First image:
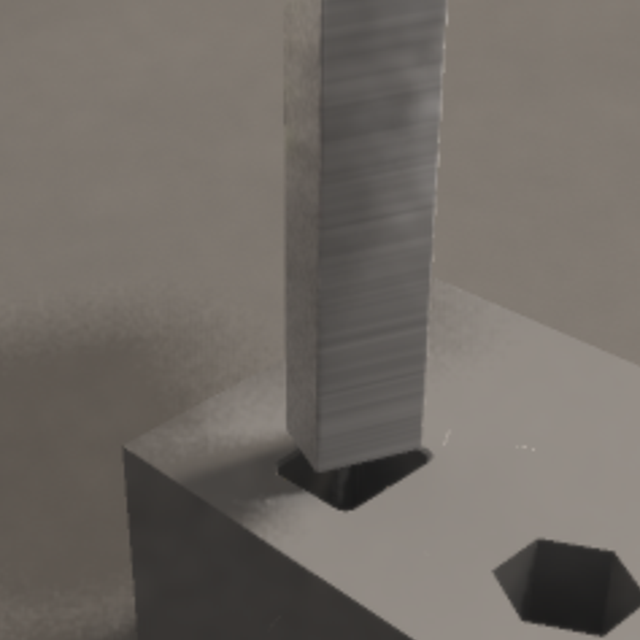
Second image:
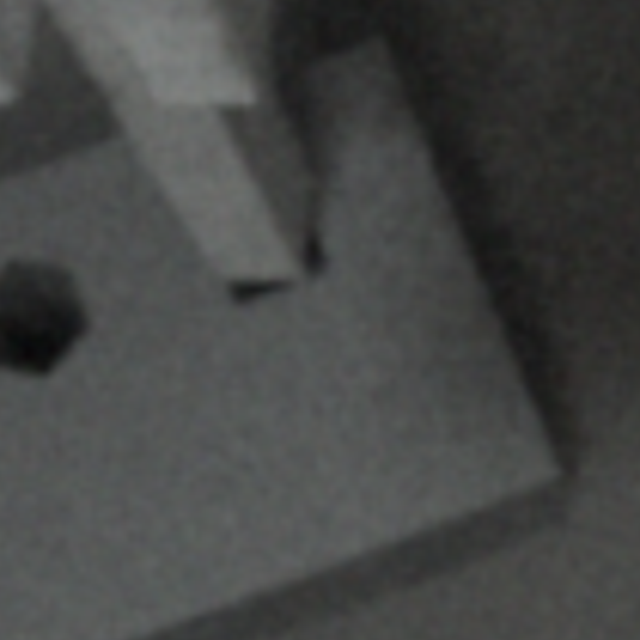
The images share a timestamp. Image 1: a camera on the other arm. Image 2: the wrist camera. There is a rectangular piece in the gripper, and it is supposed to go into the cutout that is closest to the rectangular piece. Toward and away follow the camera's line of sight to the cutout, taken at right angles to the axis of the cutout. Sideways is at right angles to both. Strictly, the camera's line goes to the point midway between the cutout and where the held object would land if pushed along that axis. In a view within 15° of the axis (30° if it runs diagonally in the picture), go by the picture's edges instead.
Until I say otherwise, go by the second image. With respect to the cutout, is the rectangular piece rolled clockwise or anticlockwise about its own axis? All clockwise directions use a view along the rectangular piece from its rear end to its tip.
clockwise
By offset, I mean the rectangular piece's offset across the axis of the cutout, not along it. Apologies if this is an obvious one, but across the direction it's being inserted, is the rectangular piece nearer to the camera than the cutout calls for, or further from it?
nearer
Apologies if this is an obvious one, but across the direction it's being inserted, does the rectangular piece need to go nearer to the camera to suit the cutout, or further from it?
further
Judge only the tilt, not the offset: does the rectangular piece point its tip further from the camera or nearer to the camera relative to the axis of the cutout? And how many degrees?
0°
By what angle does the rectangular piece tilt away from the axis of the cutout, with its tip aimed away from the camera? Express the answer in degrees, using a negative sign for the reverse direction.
0
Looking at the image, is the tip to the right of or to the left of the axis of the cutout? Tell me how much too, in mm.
0.6 mm right
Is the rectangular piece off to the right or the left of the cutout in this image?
The right
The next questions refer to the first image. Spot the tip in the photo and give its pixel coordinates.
(353, 437)
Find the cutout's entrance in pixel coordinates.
(353, 461)
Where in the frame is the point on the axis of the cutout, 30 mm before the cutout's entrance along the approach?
(360, 174)
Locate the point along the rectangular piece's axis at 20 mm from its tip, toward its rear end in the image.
(357, 251)
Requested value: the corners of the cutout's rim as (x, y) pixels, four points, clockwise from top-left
(272, 467), (360, 415), (434, 455), (345, 511)
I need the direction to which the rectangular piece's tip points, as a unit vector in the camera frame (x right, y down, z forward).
[0.08, 0.84, 0.53]
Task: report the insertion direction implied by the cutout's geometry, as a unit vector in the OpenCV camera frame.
[0.08, 0.84, 0.53]
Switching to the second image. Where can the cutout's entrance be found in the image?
(260, 229)
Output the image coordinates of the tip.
(265, 225)
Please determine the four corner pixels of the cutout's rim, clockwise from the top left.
(195, 190), (285, 155), (327, 268), (235, 304)
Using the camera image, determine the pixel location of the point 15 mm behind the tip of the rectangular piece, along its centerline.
(237, 171)
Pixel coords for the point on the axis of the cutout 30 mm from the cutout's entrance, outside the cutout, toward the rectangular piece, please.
(198, 113)
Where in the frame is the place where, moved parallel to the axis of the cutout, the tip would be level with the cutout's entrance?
(269, 232)
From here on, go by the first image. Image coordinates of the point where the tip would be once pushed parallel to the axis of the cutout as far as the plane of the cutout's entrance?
(352, 455)
